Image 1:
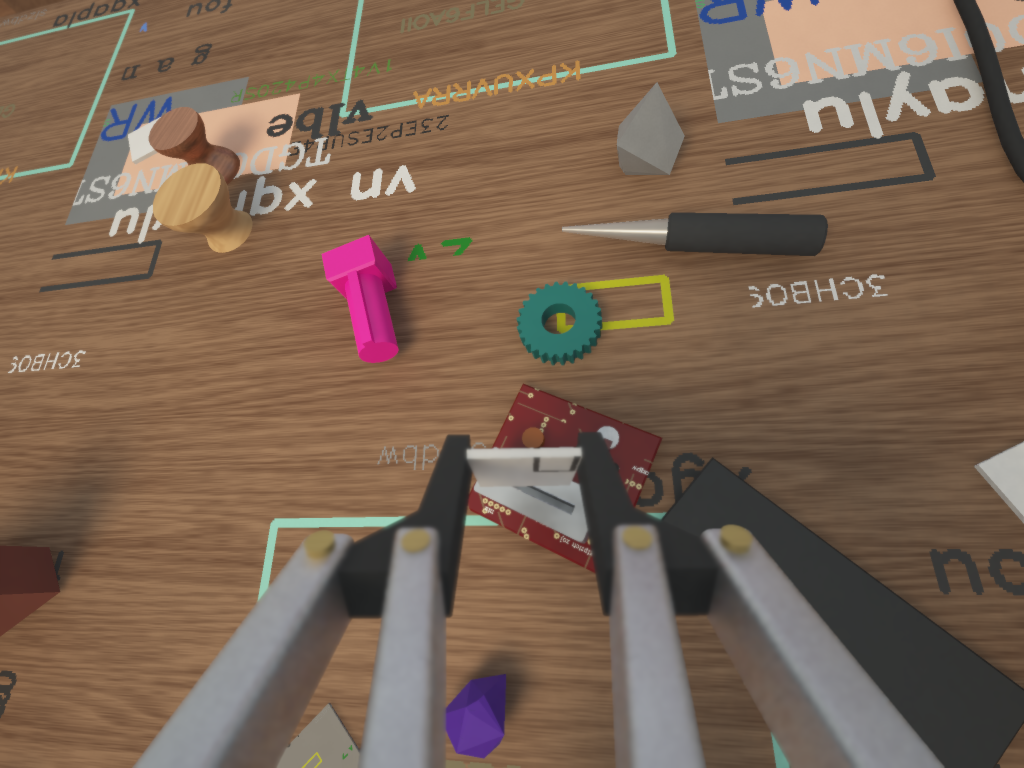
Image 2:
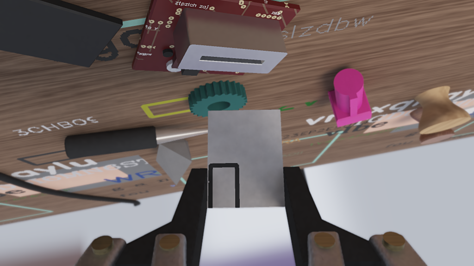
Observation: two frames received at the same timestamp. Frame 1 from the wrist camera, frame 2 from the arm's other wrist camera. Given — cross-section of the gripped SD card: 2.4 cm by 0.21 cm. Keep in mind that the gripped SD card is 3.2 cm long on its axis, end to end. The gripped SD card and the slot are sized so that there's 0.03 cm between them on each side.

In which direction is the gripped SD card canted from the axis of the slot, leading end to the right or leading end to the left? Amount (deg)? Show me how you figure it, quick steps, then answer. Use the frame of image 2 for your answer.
Leading end at (244, 110)
30 mm back along its center line: (245, 201)
If it were straight, that would be at (262, 199)
The difference has a component of 16.7 px to the left
At about 3.21 px/mm, that's 16.7 / 3.21 = 5.2 mm
Its rear end leans asin(5.2 / 30) = 10° that way, so its leading end points to the right
Answer: Right, 10°

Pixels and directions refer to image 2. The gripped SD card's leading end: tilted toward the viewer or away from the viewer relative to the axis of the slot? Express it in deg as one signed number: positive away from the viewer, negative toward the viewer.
-1

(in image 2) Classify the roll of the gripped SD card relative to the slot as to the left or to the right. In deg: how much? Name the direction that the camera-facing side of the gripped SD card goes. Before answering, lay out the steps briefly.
Across its leading end, its midline runs from (208, 111) to (279, 110)
Matched to the slot, that would run from (210, 106) to (274, 115)
So it's rolled about 27° to the left
Answer: Left, 27°
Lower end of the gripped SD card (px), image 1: (524, 482)
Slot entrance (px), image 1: (535, 492)
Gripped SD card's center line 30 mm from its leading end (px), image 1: (524, 455)
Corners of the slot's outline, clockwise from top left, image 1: (502, 471), (574, 505), (571, 513), (498, 479)
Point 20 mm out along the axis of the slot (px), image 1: (524, 481)
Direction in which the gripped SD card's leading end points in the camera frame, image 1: [0.03, 0.38, 0.93]
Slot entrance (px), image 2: (233, 60)
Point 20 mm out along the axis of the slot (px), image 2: (244, 112)
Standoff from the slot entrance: 19.3 mm
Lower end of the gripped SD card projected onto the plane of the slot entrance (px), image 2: (233, 60)
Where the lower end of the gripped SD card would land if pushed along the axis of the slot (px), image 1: (535, 492)
